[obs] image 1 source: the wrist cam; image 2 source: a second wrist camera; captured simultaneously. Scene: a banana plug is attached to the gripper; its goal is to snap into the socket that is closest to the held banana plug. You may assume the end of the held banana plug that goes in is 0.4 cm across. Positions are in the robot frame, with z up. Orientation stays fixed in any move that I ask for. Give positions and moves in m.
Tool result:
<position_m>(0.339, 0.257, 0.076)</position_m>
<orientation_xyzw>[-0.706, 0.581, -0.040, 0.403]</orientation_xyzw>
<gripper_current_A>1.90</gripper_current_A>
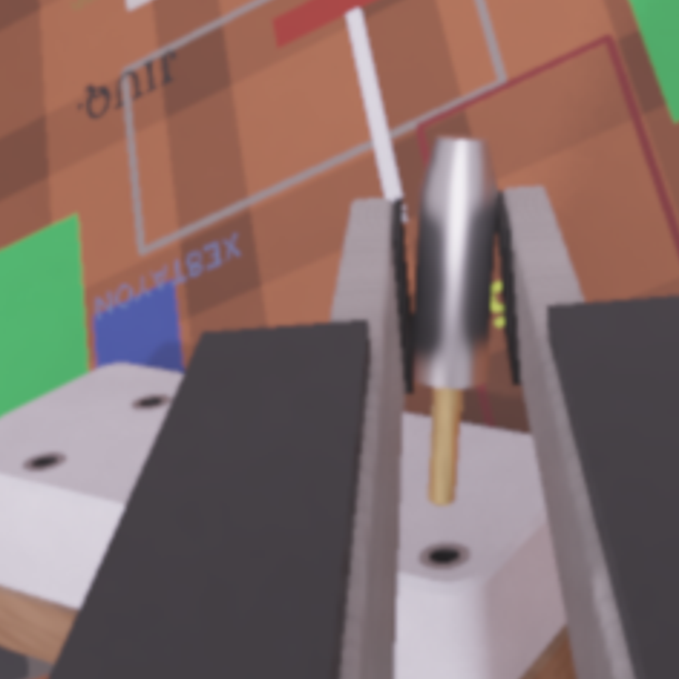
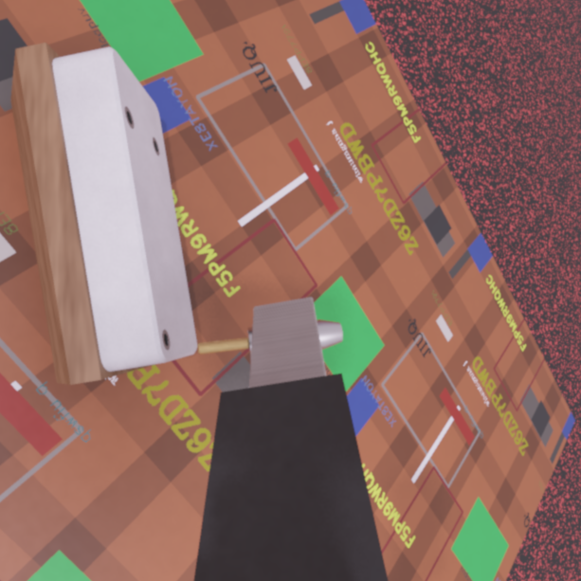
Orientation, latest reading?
[-0.706, 0.581, -0.040, 0.403]
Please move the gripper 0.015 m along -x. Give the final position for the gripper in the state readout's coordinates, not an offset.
(0.324, 0.257, 0.076)
